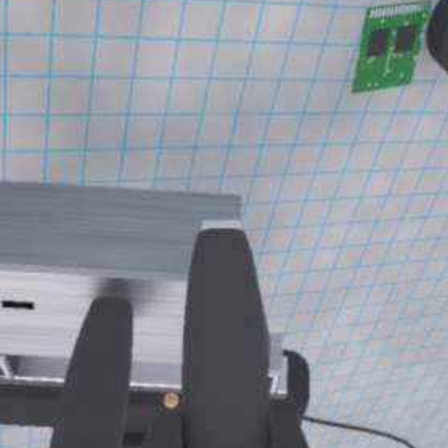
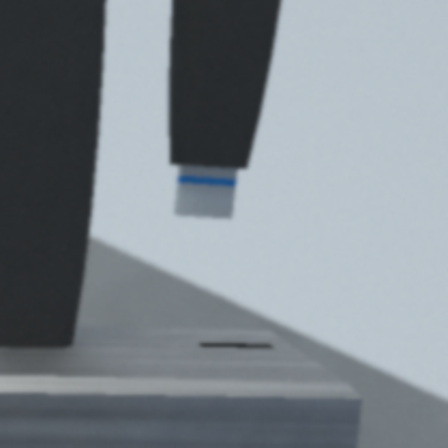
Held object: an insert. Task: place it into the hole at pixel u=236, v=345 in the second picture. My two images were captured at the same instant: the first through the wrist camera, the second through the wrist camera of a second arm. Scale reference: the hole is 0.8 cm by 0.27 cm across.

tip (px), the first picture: (221, 225)
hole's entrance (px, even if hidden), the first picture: (205, 315)
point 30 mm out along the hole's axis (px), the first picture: (199, 408)
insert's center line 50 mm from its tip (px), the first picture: (225, 405)
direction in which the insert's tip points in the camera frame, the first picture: [-0.03, -0.68, 0.74]
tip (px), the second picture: (202, 217)
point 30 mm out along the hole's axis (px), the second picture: (258, 57)
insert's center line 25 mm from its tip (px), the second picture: (222, 29)
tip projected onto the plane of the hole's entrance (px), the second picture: (197, 298)
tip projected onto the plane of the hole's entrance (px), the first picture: (223, 193)
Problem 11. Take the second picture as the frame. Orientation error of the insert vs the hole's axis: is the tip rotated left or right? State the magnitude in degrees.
left, 2°
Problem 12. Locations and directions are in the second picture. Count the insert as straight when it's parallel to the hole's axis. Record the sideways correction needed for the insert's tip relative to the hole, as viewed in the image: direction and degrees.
Right, 2°
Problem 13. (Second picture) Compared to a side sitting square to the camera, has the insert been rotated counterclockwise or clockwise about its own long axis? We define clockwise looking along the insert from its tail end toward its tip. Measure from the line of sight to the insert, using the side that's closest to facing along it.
counterclockwise
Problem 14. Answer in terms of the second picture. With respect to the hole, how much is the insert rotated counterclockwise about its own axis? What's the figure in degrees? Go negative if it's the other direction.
3
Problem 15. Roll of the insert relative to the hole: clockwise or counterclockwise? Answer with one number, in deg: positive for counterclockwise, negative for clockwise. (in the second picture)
3
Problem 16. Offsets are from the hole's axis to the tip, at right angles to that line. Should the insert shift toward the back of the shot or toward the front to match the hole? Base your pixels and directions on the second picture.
Toward the front
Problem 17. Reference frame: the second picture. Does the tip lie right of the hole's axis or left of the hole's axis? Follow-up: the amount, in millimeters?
left, 5.1 mm
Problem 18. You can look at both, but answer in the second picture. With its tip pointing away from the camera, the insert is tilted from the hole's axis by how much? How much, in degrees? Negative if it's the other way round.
-2
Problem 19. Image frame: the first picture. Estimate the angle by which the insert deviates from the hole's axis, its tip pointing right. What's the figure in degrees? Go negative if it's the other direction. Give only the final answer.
-3
